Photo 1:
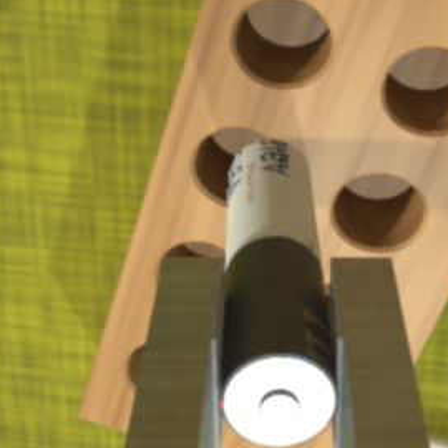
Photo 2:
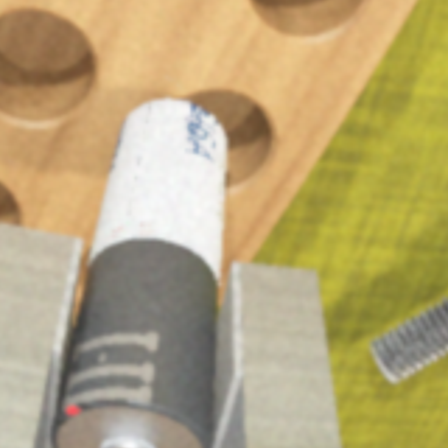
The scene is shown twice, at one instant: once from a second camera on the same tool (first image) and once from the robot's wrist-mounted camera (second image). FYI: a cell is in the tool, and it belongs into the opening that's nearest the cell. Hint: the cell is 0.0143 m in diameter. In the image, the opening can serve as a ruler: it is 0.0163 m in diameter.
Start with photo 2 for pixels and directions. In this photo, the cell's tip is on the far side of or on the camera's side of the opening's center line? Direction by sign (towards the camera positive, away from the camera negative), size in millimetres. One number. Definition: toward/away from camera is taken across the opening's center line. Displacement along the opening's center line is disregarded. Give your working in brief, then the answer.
Photo 2: tip at [172, 143], opening at [213, 145]
Photo 1: tip at [269, 174], opening at [238, 168]
Let g be the gap along the axis, d the offset away from photo 2's camera, and s the offset to the right in photo 2
s ≈ -5.5 mm
In photo 2 it looks -1.1 mm out along the axis: 0.54 g + 0.84 d + 0.04 s = -1.1
In photo 1 it looks -0.2 mm out along the axis: 0.58 g - 0.72 d + 0.39 s = -0.2
Solving: g = 1.1 mm, d = -1.8 mm
Answer: 1.8

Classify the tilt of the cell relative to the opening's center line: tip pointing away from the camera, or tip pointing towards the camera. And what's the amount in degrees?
1° towards

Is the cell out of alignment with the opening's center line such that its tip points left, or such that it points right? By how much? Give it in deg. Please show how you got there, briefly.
Tip at [172, 143]
30 mm back along its center line: [150, 300]
If it were straight, that would be at [188, 292]
The difference has a component of 39.6 px left
At about 9.58 px/mm, that's 39.6 / 9.58 = 4.1 mm
Its rear end leans asin(4.1 / 30) = 8° that way, so its tip points right
Answer: 8° right

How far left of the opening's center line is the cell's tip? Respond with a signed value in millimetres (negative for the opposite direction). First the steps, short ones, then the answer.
Tip at [172, 143], opening at [213, 145]
Gap along the axis ≈ 1.0 mm
Pushed straight in, it lands at [171, 139]
Its miss has a component of 40.7 px left
Scale that way ≈ 7.43 px/mm
Offset = 40.7 / 7.43 = 5.5 mm
Answer: 5.5

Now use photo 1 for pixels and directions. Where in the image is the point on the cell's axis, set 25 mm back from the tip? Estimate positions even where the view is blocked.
[273, 266]

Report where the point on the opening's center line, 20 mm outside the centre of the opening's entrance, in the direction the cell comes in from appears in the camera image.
[220, 243]

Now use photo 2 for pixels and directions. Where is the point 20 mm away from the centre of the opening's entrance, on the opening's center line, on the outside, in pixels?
[230, 234]

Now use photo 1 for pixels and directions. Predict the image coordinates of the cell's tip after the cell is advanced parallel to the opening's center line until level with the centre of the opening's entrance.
[270, 171]
